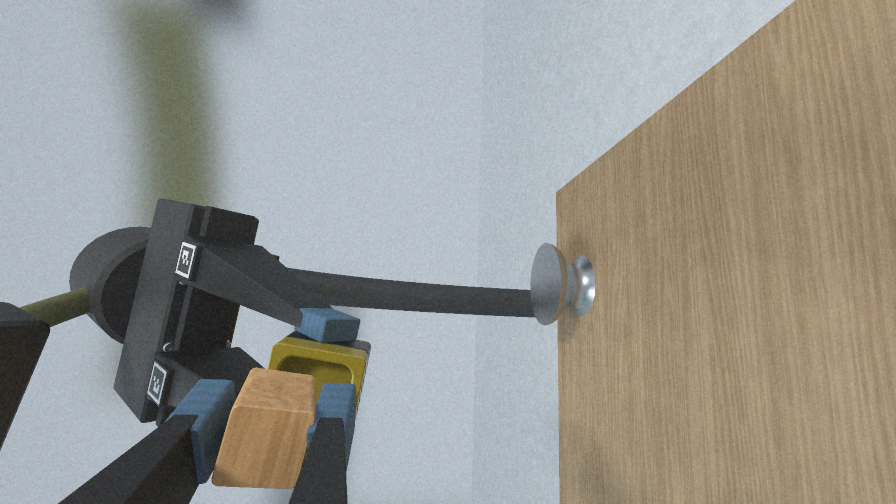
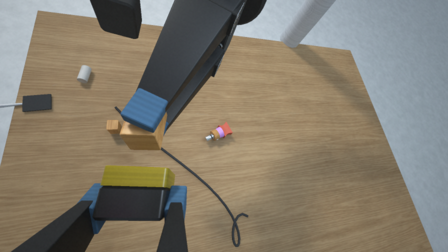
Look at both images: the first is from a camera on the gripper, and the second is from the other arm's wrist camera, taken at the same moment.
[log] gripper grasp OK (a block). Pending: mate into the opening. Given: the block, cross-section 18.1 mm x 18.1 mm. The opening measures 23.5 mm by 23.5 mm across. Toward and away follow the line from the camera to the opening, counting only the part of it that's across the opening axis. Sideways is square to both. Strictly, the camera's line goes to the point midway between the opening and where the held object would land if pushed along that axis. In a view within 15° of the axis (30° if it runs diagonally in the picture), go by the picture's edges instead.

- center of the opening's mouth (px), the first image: (310, 396)
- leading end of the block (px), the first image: (276, 401)
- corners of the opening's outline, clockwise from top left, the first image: (282, 354), (354, 366), (339, 437), (266, 426)
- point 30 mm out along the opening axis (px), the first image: (281, 441)
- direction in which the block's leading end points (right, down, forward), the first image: [-0.34, -0.03, 0.94]
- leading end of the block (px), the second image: (141, 143)
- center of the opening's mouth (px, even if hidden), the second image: (145, 170)
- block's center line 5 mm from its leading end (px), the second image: (143, 135)
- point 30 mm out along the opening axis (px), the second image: (153, 121)
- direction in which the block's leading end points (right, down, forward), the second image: [0.02, 0.83, -0.56]
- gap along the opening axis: 14.0 mm
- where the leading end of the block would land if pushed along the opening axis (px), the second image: (136, 168)
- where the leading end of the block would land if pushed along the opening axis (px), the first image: (290, 385)

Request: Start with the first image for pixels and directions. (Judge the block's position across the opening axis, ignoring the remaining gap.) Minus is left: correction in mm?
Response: 6.4 mm

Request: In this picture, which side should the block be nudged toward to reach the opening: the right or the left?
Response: It should be nudged toward the right.

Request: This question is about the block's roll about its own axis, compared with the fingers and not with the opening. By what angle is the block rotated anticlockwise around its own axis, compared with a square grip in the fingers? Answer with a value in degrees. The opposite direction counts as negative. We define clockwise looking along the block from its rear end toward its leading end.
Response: -11

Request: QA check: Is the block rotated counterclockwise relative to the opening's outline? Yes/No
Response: No

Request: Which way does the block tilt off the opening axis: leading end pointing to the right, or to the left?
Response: left

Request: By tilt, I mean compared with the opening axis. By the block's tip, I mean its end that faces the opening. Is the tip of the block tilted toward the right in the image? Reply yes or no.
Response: no

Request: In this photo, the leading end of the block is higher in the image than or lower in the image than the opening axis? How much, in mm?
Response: higher, 3.9 mm

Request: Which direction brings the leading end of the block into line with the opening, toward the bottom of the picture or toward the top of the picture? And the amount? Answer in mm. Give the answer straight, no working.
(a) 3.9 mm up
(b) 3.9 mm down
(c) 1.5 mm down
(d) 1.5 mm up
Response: b

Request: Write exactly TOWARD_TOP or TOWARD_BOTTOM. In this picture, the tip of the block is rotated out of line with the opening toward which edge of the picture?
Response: TOWARD_TOP
